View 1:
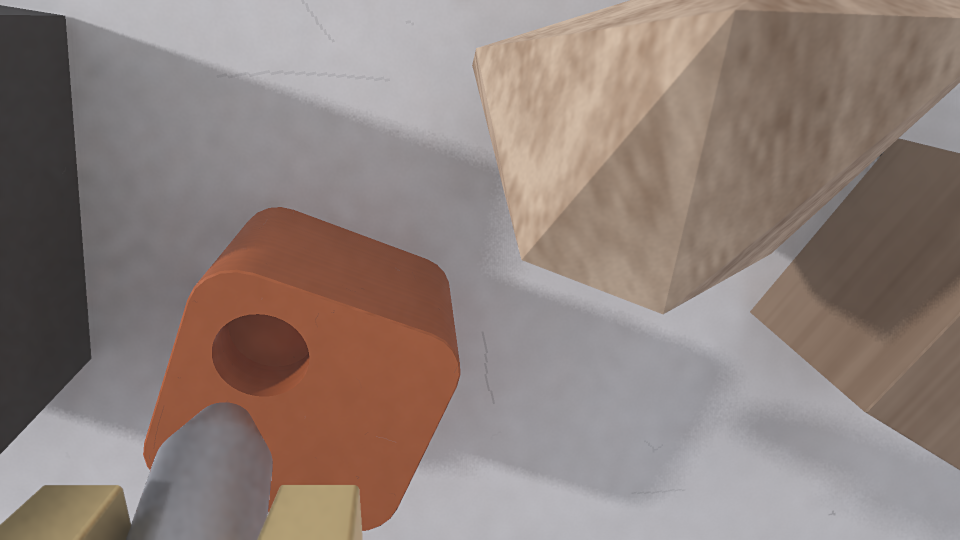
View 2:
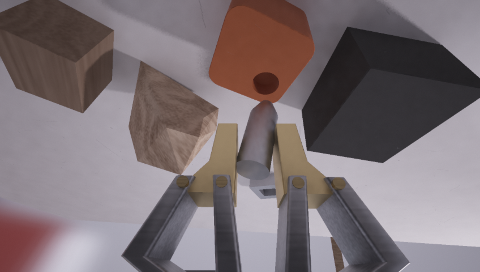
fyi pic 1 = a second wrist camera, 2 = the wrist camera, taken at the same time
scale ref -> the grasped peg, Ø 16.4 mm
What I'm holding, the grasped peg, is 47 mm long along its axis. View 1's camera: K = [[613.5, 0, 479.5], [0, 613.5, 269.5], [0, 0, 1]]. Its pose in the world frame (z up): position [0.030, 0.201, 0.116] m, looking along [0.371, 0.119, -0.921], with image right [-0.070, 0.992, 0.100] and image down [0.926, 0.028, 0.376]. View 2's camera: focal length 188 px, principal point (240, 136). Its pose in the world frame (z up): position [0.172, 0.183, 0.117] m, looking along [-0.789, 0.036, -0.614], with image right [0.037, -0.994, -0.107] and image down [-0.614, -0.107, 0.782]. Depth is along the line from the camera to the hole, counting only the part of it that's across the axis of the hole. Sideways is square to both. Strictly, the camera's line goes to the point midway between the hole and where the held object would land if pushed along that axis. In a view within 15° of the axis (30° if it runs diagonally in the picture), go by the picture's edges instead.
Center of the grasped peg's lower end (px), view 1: (224, 424)
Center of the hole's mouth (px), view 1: (261, 356)
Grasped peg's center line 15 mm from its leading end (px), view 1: (208, 492)
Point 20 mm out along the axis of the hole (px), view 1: (233, 418)
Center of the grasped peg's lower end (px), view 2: (266, 105)
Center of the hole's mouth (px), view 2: (265, 84)
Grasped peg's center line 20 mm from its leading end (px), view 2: (261, 128)
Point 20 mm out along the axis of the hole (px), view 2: (264, 103)
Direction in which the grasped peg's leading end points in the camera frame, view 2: [0.23, -0.73, 0.64]
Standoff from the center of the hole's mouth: 22 mm
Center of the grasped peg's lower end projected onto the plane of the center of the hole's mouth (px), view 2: (266, 84)
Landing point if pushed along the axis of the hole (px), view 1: (255, 356)
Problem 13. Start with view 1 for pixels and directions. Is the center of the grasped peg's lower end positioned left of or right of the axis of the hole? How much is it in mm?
Left, 1 mm
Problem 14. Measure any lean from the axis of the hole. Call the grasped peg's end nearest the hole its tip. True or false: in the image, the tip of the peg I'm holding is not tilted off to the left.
False
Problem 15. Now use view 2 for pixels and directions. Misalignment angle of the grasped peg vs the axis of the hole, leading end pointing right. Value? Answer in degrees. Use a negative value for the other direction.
7
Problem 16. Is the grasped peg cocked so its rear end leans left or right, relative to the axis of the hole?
Left
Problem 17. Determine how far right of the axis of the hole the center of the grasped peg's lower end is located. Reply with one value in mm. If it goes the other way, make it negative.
1
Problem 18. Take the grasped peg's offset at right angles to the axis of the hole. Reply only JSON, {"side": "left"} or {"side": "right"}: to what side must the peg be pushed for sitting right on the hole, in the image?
{"side": "left"}
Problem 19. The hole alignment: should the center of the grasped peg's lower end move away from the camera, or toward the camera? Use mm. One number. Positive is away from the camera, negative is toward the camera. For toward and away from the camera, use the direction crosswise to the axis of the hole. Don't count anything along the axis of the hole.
0
